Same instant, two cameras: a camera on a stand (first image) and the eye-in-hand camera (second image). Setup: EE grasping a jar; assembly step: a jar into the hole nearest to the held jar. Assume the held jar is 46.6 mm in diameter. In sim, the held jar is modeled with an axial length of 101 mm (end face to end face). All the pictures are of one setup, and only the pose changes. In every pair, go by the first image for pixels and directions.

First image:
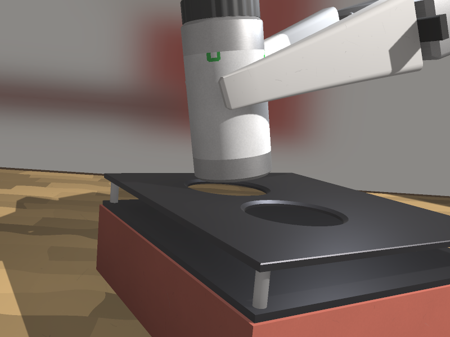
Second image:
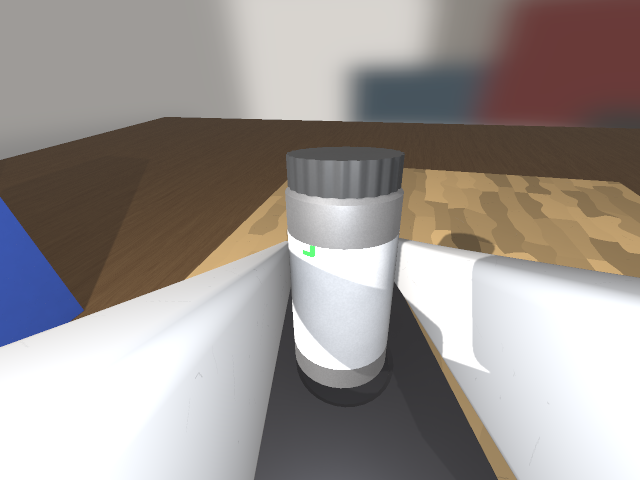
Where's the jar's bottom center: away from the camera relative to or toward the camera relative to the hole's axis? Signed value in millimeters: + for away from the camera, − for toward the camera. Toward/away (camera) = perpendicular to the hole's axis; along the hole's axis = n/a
-1

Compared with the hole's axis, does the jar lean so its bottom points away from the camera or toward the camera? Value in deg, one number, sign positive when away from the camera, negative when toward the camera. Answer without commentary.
3
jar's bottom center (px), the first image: [233, 174]
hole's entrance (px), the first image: [227, 186]
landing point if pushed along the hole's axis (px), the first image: [232, 187]

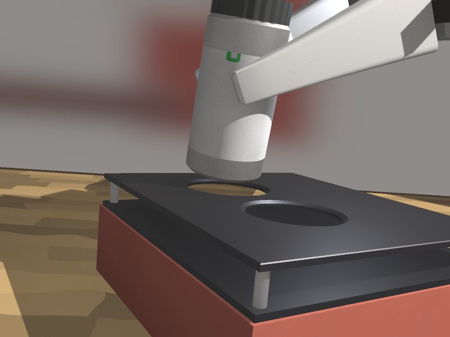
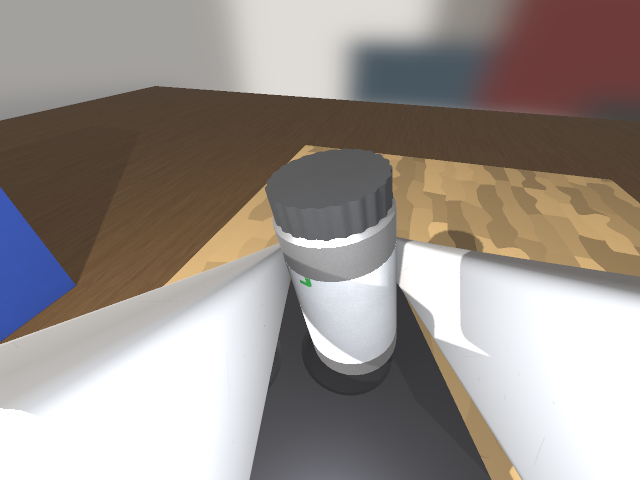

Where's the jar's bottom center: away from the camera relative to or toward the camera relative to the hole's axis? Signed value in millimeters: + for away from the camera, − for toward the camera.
3

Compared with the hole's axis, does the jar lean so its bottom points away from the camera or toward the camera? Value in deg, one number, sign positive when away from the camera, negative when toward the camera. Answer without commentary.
9
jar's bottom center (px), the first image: [223, 170]
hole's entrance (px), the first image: [227, 186]
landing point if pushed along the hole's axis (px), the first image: [221, 185]

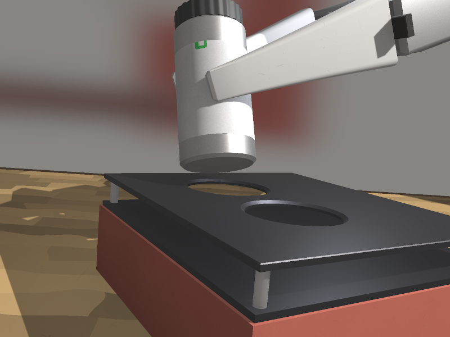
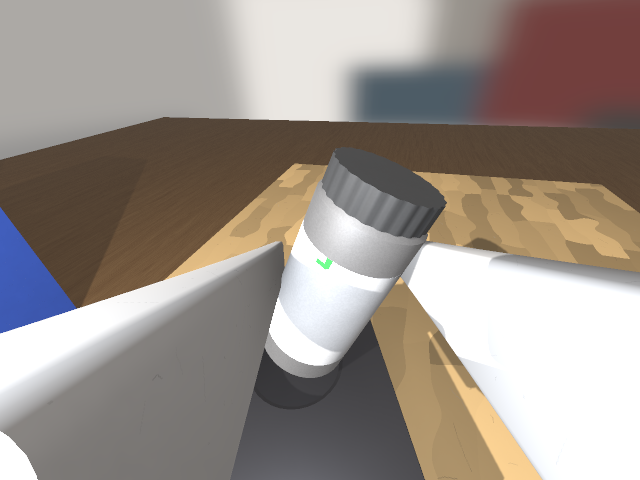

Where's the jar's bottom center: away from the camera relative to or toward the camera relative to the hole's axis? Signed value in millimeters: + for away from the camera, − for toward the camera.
2

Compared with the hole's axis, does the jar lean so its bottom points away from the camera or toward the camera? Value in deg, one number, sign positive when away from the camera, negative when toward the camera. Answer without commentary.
-21
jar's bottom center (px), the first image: [218, 165]
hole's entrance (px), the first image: [227, 186]
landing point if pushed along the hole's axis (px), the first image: [216, 185]

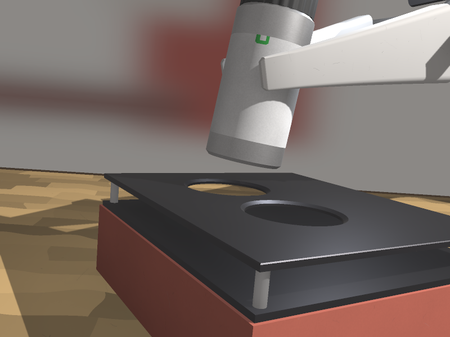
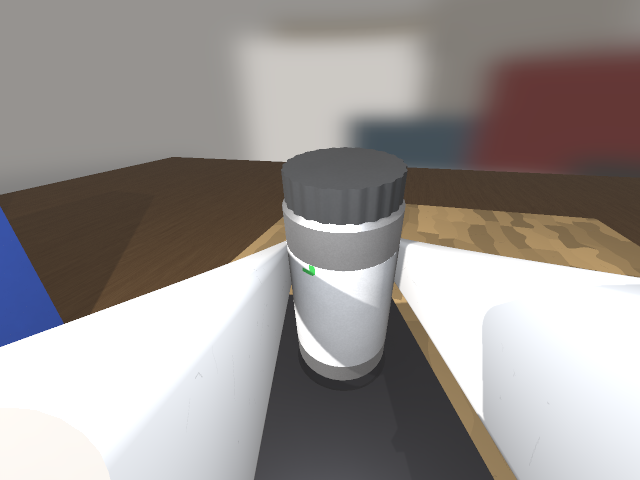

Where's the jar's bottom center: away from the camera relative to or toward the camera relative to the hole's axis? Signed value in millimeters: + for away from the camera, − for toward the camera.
3

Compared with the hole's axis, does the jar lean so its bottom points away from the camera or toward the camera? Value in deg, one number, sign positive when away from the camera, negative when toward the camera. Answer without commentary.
-2
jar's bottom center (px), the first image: [242, 160]
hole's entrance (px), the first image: [227, 186]
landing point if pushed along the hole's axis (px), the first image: [240, 187]

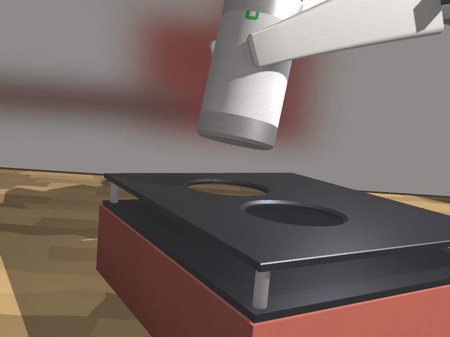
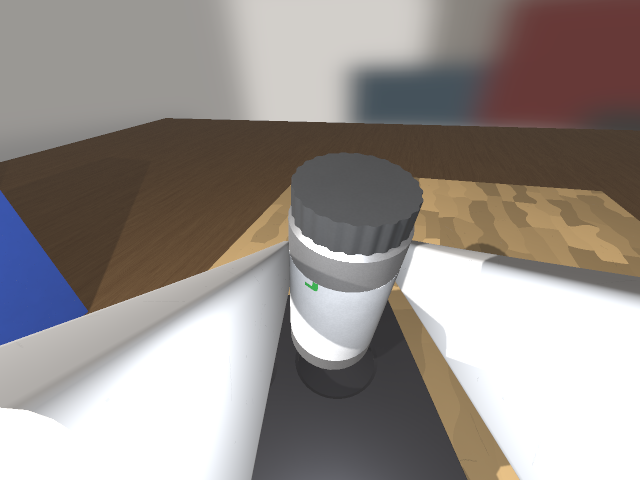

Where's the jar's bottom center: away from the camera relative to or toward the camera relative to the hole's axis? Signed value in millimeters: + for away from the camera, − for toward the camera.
-3

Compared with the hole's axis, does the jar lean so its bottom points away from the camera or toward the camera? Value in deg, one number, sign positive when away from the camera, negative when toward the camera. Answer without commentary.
-9
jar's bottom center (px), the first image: [234, 142]
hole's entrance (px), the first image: [227, 186]
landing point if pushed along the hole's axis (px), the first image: [230, 187]

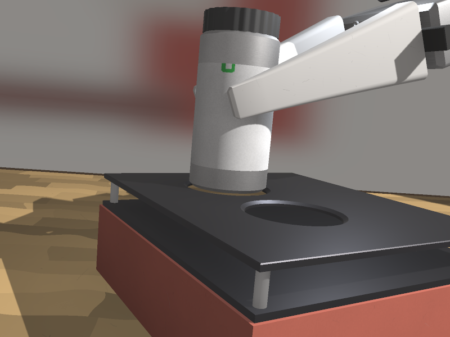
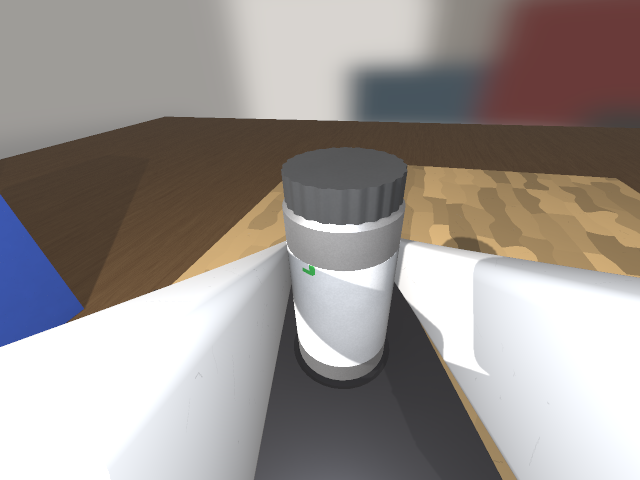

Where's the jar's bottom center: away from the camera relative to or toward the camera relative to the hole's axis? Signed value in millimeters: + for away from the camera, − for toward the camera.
0

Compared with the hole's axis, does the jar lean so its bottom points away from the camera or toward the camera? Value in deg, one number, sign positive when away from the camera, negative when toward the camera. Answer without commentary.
0
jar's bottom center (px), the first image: [227, 186]
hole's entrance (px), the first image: [227, 186]
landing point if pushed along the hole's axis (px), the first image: [227, 186]
